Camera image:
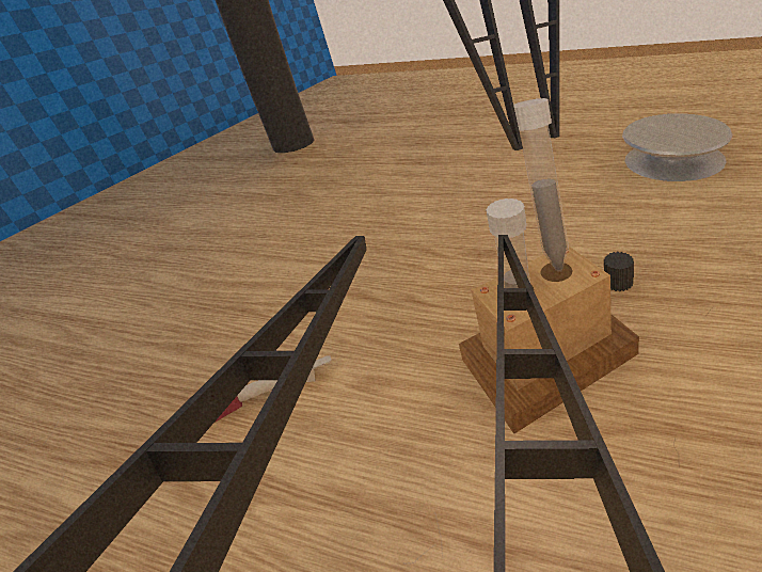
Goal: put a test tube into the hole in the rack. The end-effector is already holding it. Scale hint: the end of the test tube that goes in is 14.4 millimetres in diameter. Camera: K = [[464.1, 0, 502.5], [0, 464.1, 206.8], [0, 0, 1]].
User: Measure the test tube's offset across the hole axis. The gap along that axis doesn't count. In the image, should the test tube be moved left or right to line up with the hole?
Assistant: Left
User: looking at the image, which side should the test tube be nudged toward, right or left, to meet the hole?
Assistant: left
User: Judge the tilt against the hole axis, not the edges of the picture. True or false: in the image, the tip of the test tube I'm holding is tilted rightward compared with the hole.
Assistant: True
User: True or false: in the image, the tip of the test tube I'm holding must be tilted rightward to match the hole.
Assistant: False
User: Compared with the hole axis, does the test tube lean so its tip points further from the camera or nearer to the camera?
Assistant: nearer
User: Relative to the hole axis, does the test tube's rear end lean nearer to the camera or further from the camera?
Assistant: further
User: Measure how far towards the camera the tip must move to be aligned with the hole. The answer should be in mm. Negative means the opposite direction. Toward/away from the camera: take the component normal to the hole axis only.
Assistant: 0.5
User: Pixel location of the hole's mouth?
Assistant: [556, 271]
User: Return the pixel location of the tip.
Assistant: [559, 269]
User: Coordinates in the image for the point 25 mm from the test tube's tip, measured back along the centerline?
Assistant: [551, 228]
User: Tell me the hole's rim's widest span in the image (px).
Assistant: 32
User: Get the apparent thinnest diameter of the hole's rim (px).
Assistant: 20
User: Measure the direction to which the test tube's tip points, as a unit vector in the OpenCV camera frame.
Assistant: [0.20, 0.92, 0.35]
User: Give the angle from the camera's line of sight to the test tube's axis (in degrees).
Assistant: 61
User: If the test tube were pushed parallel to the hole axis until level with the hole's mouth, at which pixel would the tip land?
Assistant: [559, 270]
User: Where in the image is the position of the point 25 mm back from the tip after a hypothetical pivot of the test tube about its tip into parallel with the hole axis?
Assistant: [555, 231]
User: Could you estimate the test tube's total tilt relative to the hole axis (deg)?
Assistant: 10
